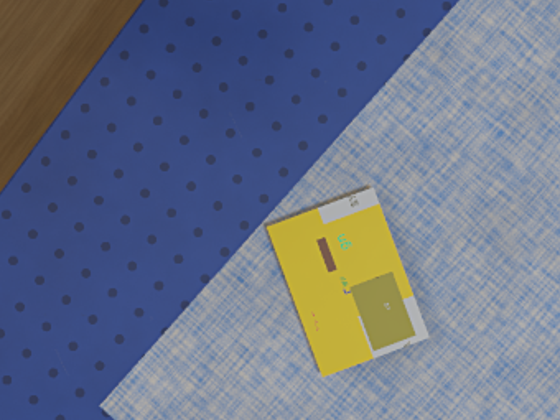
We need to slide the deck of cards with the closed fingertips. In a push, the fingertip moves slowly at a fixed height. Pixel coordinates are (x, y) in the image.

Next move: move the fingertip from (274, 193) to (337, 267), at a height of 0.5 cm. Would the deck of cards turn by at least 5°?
No
